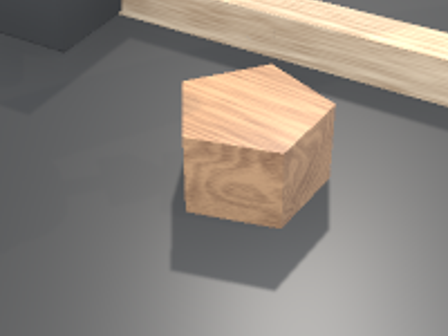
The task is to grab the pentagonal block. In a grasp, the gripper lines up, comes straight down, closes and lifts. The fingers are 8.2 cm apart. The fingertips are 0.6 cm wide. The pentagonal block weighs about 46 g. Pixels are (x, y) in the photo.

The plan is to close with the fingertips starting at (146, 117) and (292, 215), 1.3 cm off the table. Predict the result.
It's held firmly, and lifts cleanly.
